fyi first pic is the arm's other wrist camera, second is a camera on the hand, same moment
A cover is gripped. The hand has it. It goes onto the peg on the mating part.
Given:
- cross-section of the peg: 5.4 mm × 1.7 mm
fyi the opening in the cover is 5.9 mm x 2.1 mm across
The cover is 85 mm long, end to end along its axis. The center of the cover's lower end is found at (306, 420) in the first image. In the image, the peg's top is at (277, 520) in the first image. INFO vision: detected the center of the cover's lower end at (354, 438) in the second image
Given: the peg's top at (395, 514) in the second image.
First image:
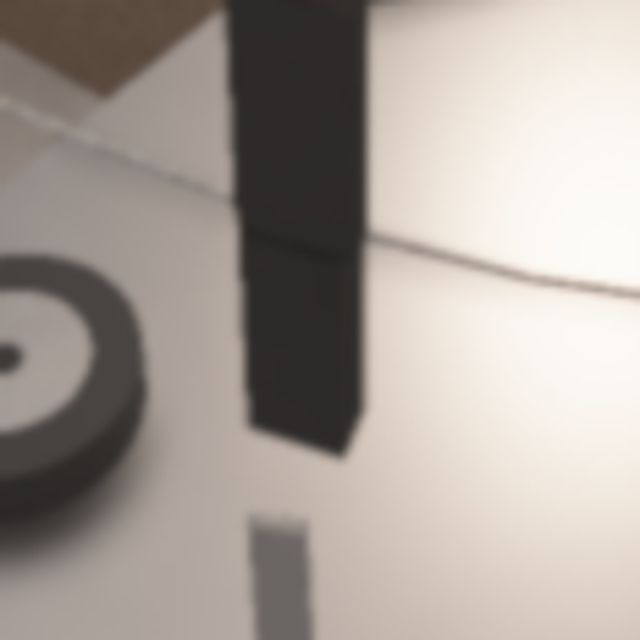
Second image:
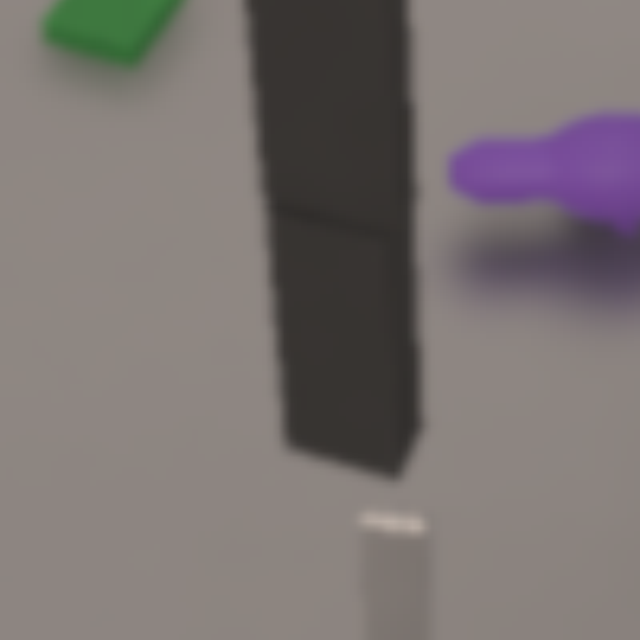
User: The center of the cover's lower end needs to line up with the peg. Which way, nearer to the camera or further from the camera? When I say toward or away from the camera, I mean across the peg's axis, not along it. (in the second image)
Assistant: further
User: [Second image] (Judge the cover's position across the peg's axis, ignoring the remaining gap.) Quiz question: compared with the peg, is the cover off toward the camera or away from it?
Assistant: Toward it
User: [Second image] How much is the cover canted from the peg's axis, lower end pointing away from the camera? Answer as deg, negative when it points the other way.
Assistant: -2
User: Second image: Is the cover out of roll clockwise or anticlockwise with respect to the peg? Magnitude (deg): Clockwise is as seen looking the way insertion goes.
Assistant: clockwise, 11°
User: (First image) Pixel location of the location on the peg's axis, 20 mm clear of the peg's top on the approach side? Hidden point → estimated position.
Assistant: (268, 368)
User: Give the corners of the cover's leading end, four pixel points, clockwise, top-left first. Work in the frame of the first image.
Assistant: (269, 379), (367, 411), (344, 463), (244, 430)
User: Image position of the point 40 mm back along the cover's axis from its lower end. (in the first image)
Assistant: (298, 83)
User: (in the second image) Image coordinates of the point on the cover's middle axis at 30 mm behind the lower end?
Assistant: (335, 137)
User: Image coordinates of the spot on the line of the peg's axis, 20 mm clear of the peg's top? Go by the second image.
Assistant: (391, 338)
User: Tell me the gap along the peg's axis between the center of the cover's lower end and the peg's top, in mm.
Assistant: 11.1 mm
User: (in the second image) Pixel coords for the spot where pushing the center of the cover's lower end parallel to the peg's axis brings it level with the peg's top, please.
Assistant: (358, 534)
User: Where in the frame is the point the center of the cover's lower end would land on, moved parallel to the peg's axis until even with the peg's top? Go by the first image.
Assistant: (310, 503)
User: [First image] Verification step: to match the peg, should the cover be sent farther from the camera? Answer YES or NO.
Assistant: NO
